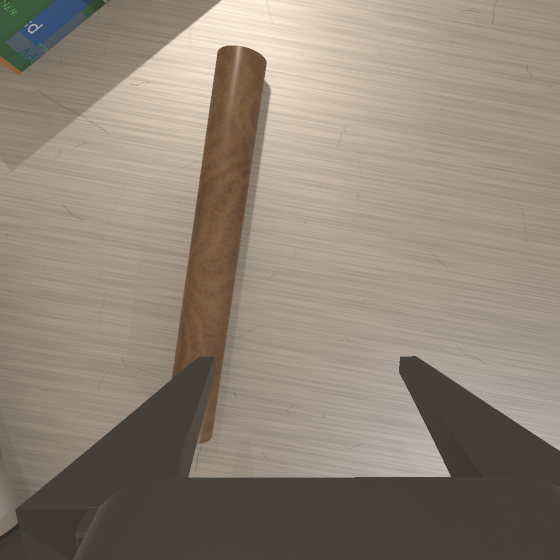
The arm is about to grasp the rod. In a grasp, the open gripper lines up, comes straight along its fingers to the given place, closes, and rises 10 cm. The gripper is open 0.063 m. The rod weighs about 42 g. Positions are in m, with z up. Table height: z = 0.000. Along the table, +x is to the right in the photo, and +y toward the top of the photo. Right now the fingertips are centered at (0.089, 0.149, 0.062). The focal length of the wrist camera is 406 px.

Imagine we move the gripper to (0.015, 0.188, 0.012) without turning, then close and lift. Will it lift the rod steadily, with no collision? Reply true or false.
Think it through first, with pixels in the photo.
Open fingertips: (70, 252) and (207, 252)
Their height above the table: 0.012 m
Way in: a finger hits the rod at (208, 264).
Answer: false

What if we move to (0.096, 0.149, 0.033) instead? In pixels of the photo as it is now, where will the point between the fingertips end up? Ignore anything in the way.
(319, 345)

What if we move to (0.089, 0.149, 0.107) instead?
(321, 411)

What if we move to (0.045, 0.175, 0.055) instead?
(180, 286)
